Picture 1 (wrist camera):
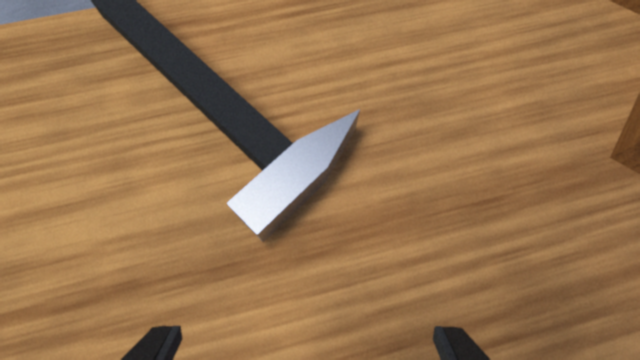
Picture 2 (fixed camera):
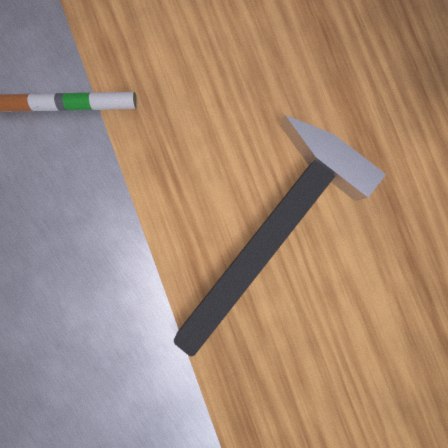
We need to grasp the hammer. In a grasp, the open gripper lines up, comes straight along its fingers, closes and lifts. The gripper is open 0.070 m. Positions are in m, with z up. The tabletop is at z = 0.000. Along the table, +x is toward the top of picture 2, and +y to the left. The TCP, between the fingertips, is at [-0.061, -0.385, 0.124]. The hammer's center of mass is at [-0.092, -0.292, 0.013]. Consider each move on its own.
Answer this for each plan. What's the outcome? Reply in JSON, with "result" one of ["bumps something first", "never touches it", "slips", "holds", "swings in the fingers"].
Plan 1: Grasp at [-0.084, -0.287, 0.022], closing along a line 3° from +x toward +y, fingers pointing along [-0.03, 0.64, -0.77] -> {"result": "slips"}
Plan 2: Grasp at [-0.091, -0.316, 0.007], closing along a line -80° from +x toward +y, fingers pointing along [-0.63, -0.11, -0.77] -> {"result": "bumps something first"}
